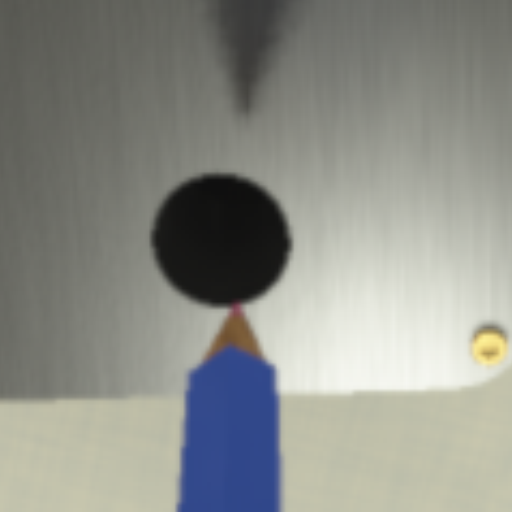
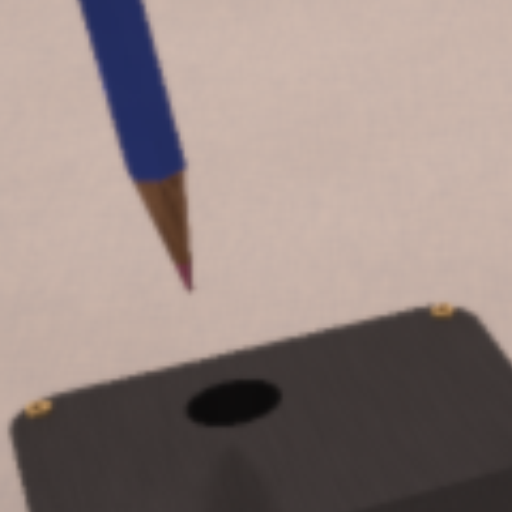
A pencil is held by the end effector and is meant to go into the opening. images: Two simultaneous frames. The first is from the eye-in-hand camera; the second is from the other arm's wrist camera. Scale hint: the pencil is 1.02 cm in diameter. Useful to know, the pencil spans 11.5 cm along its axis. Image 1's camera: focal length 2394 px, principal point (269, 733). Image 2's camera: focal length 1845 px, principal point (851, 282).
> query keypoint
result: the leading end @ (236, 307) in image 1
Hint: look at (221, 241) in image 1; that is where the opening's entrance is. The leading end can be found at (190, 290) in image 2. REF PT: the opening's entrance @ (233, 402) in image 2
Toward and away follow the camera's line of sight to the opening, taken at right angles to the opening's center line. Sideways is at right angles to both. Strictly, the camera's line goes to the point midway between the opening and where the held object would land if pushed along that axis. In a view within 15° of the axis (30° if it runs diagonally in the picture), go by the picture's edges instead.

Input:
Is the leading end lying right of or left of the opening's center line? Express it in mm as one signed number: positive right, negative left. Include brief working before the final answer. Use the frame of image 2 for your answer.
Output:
Leading end at (190, 290), opening at (233, 402)
Gap along the axis ≈ 24.3 mm
Pushed straight in, it lands at (215, 411)
Its miss has a component of 20.4 px left
Scale that way ≈ 5.93 px/mm
Offset = 20.4 / 5.93 = 3.4 mm
Answer: -3.4
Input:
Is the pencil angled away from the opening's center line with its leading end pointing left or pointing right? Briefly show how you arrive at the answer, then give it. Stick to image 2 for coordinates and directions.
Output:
Leading end at (190, 290)
50 mm back along its center line: (115, 17)
If it were straight, that would be at (133, 11)
The difference has a component of 19.0 px left
At about 6.7 px/mm, that's 19.0 / 6.7 = 2.8 mm
Its tail end leans asin(2.8 / 50) = 3° that way, so its leading end points right
Answer: right
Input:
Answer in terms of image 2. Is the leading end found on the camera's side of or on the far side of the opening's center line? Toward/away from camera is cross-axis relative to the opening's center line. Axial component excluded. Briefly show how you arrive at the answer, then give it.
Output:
Image 2: leading end at (190, 290), opening at (233, 402)
Image 1: leading end at (236, 307), opening at (221, 241)
Let g be the gap along the axis, d the offset away from image 2's camera, and s the offset to the right in image 2
s ≈ -3.4 mm
In image 2 it looks 20.3 mm out along the axis: 0.88 g + 0.48 d = 20.3
In image 1 it looks 6.5 mm out along the axis: 0.36 g + 0.92 d + 0.15 s = 6.5
Solving: g = 24.0 mm, d = -1.8 mm
Answer: camera's side
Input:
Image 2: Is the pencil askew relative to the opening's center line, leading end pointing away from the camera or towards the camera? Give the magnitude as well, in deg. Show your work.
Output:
If it were straight, the pencil would be seen about 65° from end-on
It's seen about 63° from end-on
Its tail end leans 65 - 63 = 2° towards the camera, so its leading end points away from the camera
Answer: away, 2°
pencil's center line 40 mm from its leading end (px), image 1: (231, 463)
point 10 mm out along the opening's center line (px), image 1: (214, 273)
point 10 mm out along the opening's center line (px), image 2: (224, 353)
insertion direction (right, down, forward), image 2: [0.02, 0.89, 0.46]
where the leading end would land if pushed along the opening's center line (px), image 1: (251, 227)
